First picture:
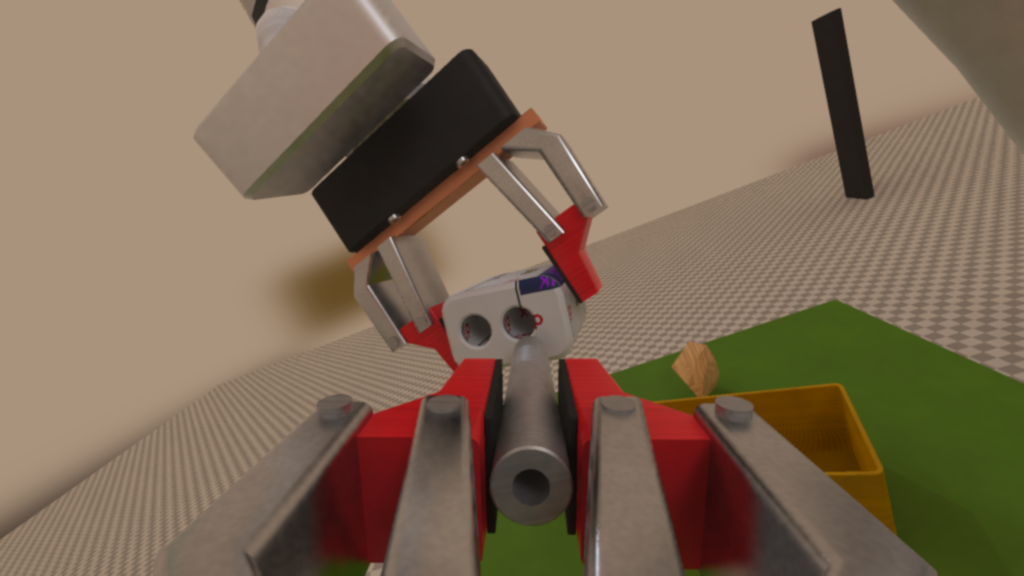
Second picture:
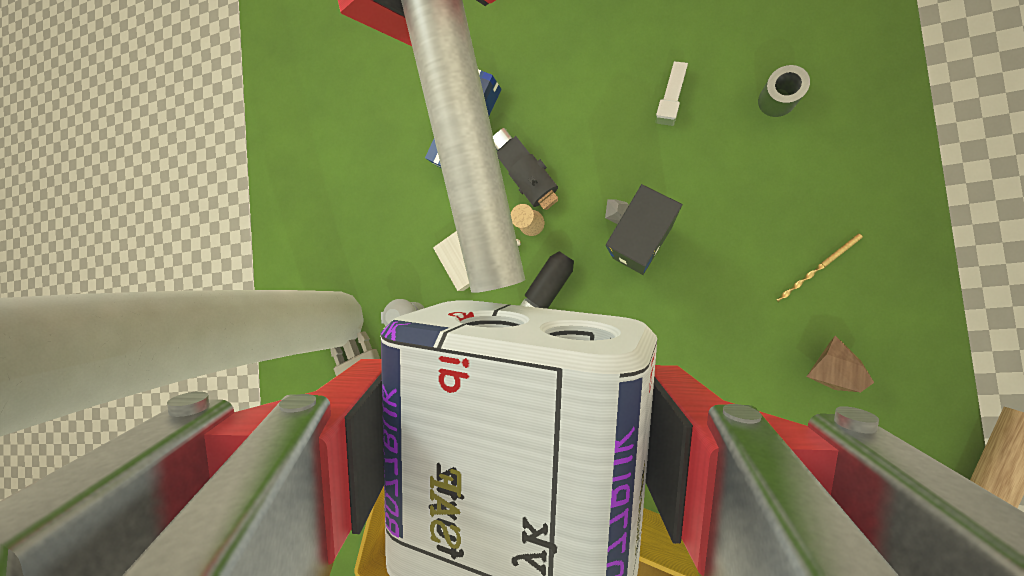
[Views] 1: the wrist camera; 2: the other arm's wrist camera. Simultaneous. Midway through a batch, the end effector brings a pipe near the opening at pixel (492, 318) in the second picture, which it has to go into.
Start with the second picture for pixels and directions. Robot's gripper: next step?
Swing the pipe's tail end 14° to the right and 3° toward the viewer, pivoting on its tip. Move the pipe 1.0 mm to the left and 9.5 mm toward the viewer. Then guide it straight in.

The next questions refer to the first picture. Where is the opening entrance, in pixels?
(518, 323)

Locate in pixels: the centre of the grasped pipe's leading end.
(530, 352)

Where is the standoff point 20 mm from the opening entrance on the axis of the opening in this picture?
(500, 341)

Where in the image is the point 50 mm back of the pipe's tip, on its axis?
(530, 403)

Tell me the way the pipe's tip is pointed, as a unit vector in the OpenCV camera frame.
[0.04, -0.06, 1.00]

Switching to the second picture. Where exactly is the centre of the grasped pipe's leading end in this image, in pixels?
(498, 285)

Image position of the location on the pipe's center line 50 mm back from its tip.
(436, 21)

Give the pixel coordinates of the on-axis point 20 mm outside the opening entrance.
(494, 202)

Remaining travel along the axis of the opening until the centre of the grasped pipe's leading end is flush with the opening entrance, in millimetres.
4.3 mm

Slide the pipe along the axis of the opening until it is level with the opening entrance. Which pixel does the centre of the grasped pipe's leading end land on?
(497, 307)

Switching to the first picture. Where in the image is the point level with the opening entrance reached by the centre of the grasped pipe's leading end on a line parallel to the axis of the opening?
(533, 348)
